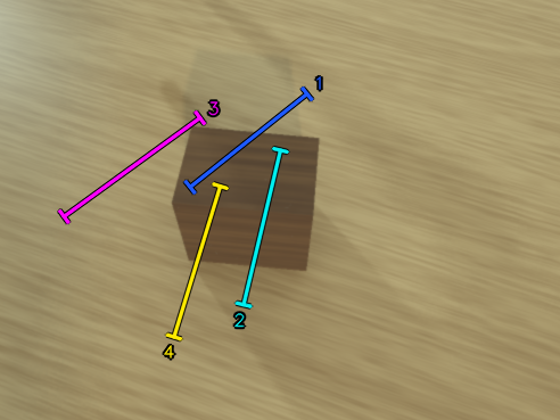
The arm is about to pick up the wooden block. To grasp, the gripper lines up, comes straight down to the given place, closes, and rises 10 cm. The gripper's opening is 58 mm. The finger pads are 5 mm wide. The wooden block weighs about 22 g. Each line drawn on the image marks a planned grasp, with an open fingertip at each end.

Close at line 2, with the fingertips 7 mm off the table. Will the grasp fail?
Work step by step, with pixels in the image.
Open fingertips: (243, 304) and (280, 150)
Way in: clear.
The fingers overlap it by 29 mm from their tips.
Width at the pads: 26 mm
Once gripped, the pads press on it about 5° from head-on.
Weight: about 22 g
Center of mass: (251, 201), 4 mm horizontally from the middle of where it's gripped
The pads can hold that.
Answer: No
